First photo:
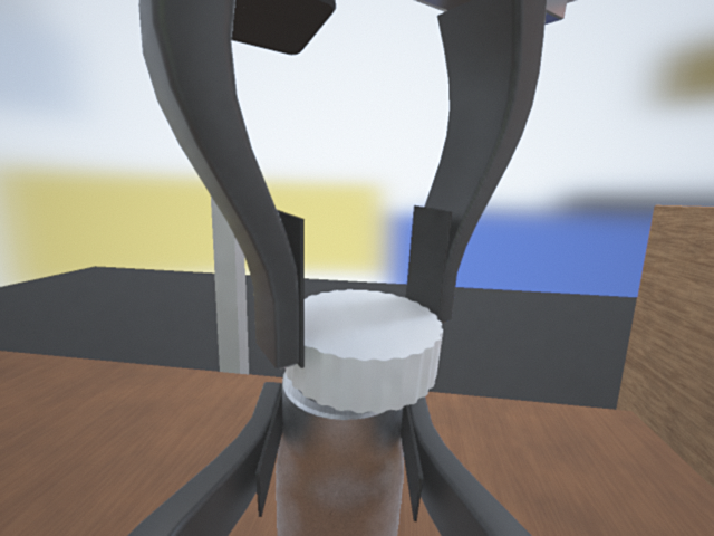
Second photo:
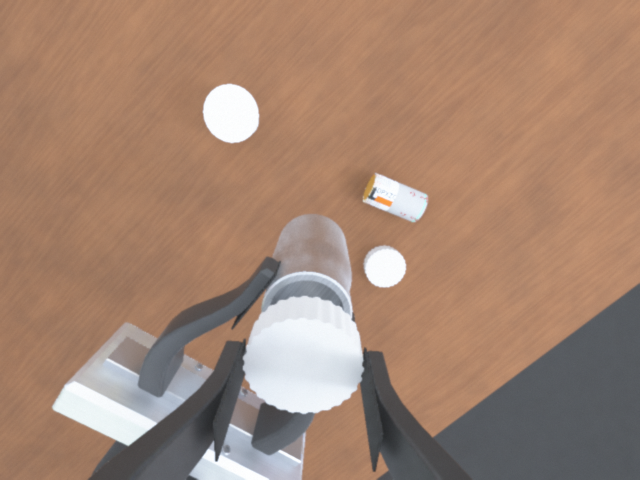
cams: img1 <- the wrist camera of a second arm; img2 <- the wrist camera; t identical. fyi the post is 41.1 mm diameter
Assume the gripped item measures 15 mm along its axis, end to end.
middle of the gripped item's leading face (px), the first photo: (360, 362)
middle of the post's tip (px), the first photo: (344, 375)
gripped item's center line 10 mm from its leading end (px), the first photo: (362, 333)
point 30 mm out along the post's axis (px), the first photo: (348, 292)
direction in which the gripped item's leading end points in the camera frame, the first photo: [-0.06, 0.95, 0.30]
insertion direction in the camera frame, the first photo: [-0.05, 0.96, 0.29]
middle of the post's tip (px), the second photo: (306, 313)
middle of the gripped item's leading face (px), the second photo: (305, 342)
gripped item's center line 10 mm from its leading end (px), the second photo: (303, 359)
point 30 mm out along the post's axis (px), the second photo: (302, 360)
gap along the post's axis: 10 mm
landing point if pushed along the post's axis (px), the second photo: (306, 329)
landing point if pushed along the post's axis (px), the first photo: (358, 388)
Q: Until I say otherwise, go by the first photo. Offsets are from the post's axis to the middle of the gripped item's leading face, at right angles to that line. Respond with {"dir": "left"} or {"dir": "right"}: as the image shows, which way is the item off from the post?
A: {"dir": "right"}
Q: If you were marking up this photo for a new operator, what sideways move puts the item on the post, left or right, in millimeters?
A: Left, 5 mm
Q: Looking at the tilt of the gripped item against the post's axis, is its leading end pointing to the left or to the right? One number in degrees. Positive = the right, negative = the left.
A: -1
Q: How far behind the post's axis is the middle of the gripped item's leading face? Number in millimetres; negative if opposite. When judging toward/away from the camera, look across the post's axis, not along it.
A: -7
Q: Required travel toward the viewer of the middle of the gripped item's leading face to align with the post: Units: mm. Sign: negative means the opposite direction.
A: -7
